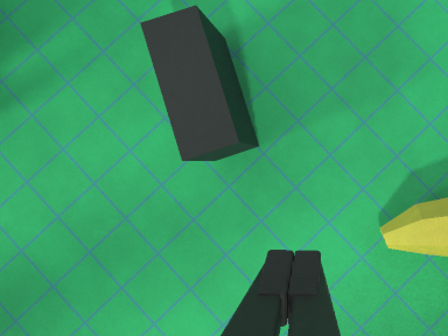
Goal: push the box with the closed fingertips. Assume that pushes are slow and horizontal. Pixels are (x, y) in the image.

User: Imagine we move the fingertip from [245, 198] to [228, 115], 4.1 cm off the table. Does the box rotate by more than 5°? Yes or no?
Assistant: Yes
